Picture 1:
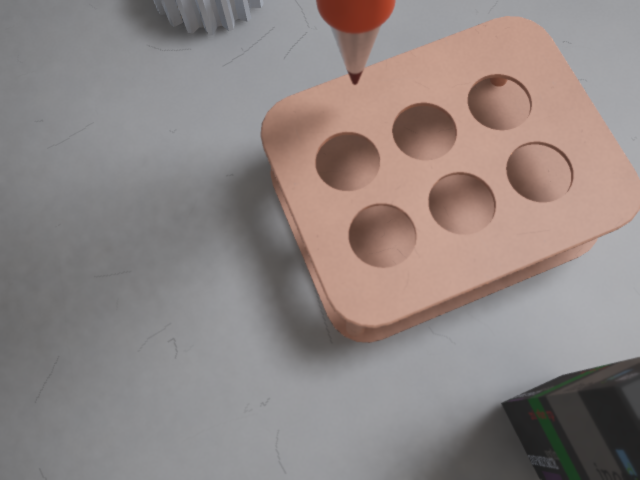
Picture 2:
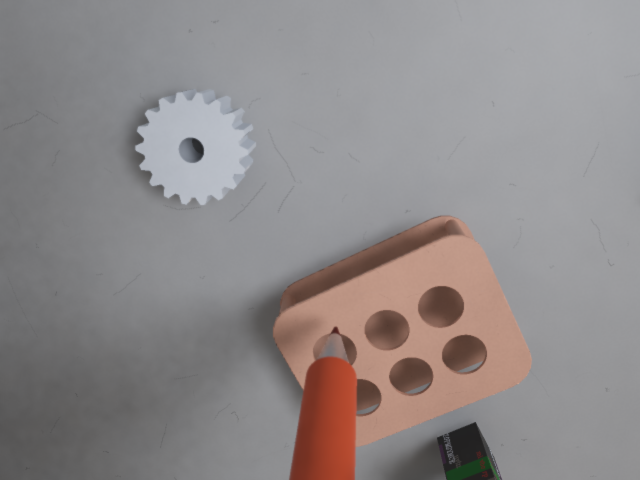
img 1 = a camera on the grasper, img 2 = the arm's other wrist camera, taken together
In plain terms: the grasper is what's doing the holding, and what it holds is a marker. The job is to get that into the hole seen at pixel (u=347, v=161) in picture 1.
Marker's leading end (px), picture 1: (355, 82)
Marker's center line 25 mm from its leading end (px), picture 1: (355, 13)
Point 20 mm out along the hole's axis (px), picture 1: (349, 119)
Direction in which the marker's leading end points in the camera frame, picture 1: [0.06, 0.25, 0.97]
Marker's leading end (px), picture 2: (335, 328)
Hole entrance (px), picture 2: (334, 353)
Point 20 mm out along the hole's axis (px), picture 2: (333, 382)
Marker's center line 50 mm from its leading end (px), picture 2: (327, 424)
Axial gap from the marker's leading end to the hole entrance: 11 mm
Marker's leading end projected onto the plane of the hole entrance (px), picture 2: (336, 314)
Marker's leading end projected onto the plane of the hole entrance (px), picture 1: (353, 106)
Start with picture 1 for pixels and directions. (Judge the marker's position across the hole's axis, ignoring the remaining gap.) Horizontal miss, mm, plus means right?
1 mm
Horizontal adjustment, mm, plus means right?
-1 mm
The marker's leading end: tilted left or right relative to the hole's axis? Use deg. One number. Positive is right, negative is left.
+1
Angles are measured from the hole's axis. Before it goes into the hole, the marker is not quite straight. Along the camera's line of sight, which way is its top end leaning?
Toward the camera
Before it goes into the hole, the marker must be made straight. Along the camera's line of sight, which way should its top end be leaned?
Away from the camera
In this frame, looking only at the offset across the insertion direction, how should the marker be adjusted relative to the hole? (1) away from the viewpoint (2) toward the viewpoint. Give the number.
2
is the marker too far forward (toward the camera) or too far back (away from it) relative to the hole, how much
too far back, 15 mm
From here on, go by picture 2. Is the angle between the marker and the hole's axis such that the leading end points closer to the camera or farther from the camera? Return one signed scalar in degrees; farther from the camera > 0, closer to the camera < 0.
-3
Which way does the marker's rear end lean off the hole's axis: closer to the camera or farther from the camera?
Farther
